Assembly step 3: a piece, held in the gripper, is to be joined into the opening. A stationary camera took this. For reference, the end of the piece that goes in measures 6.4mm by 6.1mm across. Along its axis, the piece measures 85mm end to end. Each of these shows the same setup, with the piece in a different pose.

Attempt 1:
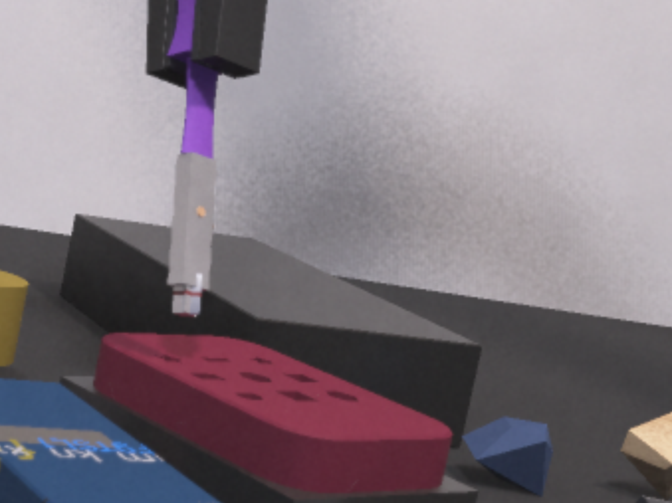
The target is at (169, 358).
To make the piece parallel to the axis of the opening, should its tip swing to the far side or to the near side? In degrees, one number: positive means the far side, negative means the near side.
21
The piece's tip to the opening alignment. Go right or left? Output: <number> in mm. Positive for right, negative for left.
-2
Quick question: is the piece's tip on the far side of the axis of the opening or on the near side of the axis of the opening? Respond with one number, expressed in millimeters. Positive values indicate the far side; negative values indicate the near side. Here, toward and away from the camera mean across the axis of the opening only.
-2

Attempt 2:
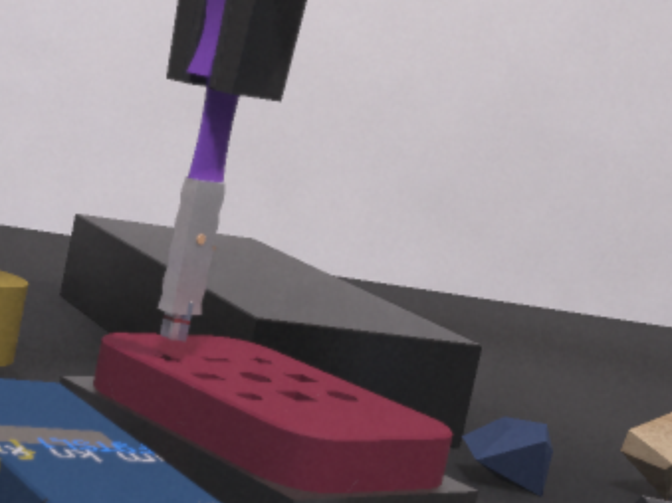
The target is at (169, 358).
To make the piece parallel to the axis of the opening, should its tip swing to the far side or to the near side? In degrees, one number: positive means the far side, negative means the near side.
0
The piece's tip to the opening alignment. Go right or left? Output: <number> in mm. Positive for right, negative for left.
0
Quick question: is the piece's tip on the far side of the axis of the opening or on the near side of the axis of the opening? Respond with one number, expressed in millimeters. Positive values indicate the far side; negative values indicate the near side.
0

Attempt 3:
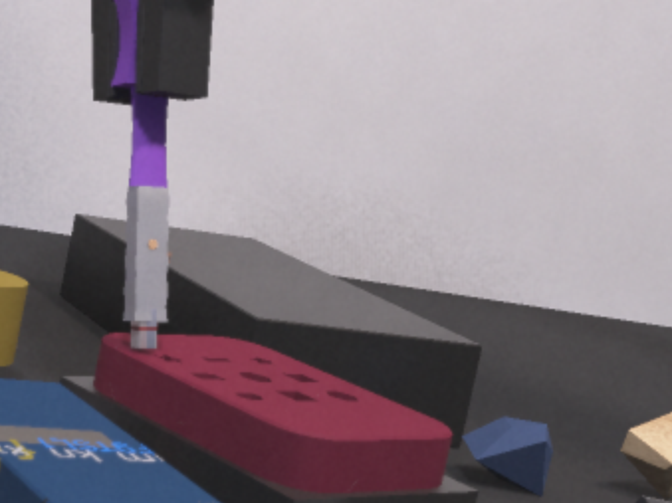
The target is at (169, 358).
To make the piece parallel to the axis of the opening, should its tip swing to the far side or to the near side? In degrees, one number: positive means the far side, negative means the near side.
11
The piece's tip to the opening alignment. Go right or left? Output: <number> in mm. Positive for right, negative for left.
6
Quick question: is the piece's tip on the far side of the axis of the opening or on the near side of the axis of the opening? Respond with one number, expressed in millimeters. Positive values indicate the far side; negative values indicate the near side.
0

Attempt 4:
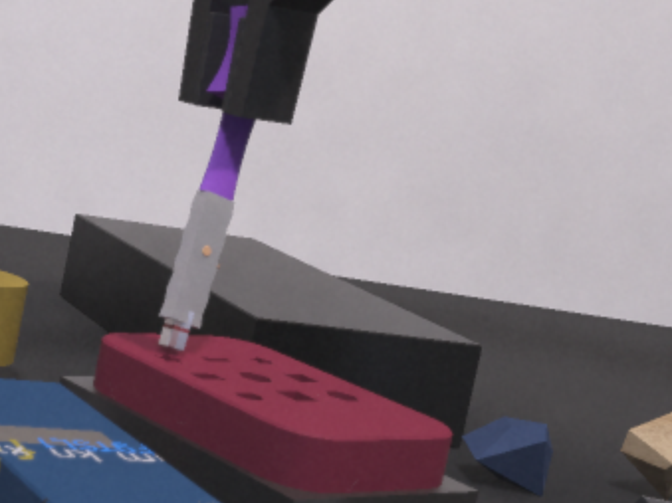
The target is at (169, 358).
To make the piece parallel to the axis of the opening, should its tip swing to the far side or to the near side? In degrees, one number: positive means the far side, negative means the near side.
16
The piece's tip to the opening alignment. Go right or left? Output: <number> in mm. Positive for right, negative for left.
0
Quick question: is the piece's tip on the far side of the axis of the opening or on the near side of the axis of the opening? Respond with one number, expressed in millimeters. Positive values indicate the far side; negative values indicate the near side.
5

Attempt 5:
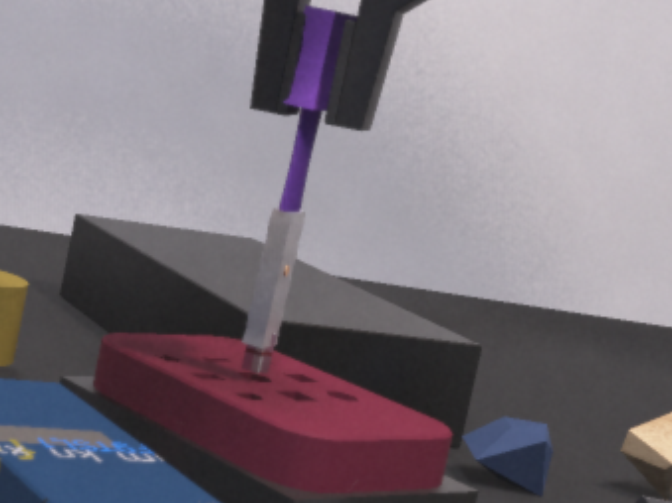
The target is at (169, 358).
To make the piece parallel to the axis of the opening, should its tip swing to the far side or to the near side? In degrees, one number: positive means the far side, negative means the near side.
-1
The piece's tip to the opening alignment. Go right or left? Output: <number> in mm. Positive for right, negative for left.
-20
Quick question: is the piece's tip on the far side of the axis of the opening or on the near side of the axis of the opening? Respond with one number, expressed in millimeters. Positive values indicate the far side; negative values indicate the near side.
-4

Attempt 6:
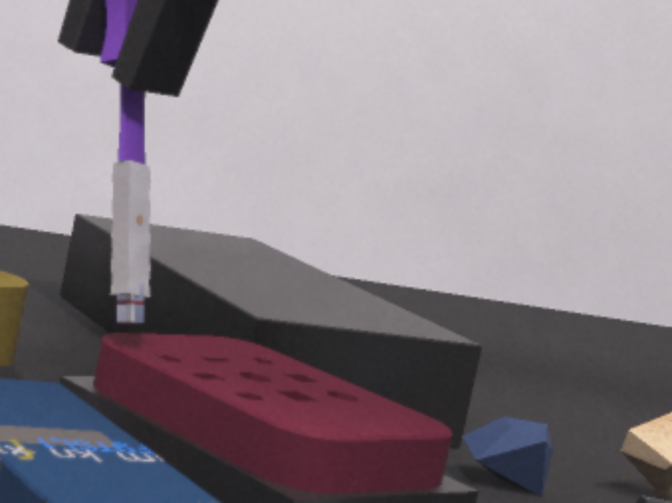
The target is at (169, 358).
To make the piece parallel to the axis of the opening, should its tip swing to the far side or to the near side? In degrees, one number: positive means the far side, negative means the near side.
17
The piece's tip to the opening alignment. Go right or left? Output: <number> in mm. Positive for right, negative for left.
11

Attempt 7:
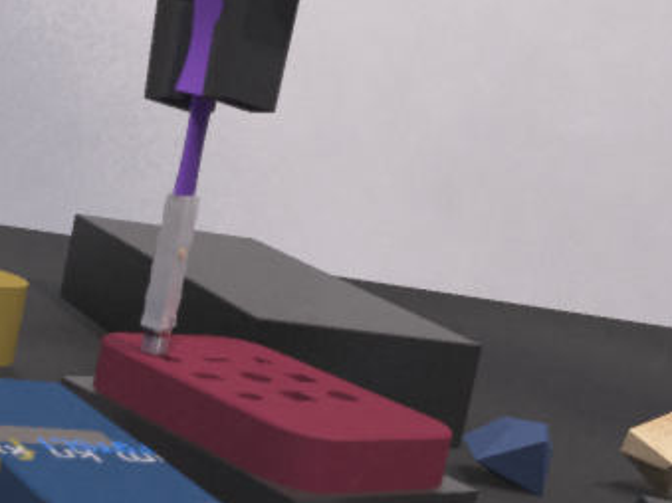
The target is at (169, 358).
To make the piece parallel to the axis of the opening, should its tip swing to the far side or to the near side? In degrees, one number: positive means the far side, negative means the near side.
0
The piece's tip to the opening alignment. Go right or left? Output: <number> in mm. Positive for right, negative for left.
4
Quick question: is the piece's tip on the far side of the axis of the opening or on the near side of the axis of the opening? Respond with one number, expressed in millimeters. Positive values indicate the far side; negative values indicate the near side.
1

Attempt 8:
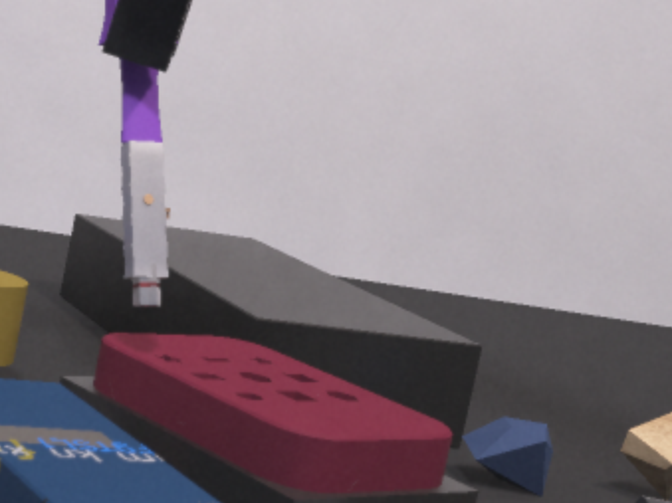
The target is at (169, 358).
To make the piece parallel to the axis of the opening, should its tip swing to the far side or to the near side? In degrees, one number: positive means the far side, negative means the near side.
15
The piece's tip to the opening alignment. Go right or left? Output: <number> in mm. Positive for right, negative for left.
8
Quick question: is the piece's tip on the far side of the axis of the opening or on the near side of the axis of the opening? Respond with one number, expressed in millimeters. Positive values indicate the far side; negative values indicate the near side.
-6
